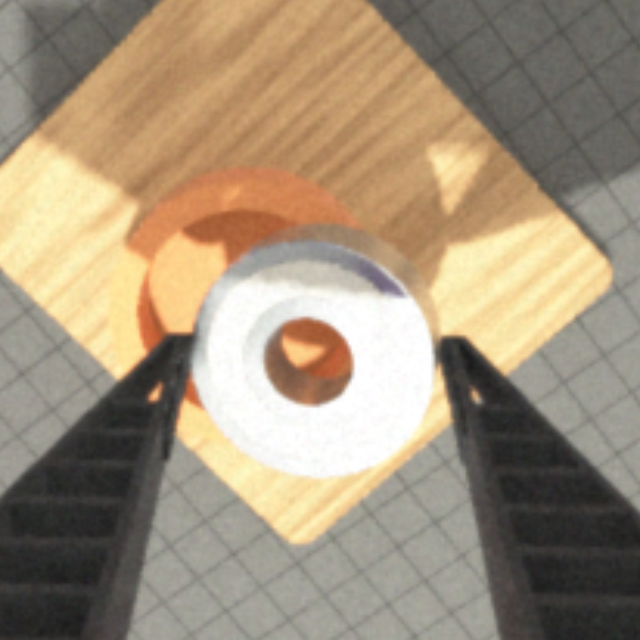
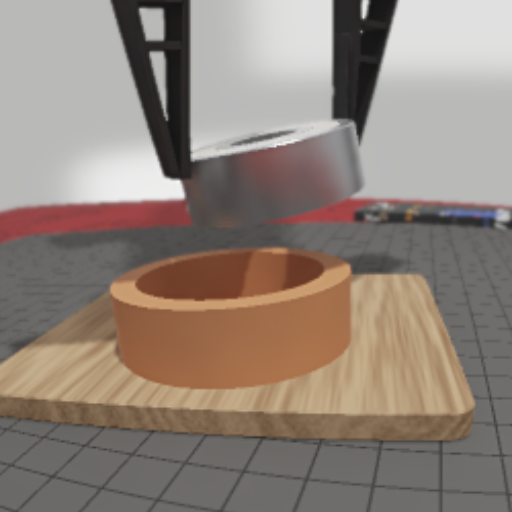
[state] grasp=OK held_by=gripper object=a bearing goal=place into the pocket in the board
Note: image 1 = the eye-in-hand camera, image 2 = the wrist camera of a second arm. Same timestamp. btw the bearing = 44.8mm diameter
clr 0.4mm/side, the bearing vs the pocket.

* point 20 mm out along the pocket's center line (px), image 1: (239, 347)
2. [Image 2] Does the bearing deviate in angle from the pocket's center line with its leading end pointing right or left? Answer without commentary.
right
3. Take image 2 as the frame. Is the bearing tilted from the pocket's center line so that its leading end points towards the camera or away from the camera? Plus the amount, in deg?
away, 6°
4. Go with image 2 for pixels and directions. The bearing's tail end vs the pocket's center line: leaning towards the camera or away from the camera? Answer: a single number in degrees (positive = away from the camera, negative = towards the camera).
-6
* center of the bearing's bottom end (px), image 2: (277, 197)
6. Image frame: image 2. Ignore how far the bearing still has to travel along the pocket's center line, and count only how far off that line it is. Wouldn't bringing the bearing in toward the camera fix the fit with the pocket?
Yes
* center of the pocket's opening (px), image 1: (246, 317)
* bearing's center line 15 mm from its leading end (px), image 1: (309, 361)
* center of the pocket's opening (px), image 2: (229, 272)
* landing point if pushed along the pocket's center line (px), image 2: (280, 259)
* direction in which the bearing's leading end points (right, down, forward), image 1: [0.23, -0.24, 0.94]
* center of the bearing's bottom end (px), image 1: (324, 336)
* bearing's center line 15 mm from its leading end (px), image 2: (264, 140)
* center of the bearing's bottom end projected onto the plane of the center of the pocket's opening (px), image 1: (324, 312)
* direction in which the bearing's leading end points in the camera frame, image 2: [0.22, 0.87, 0.43]
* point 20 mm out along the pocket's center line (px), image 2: (222, 188)
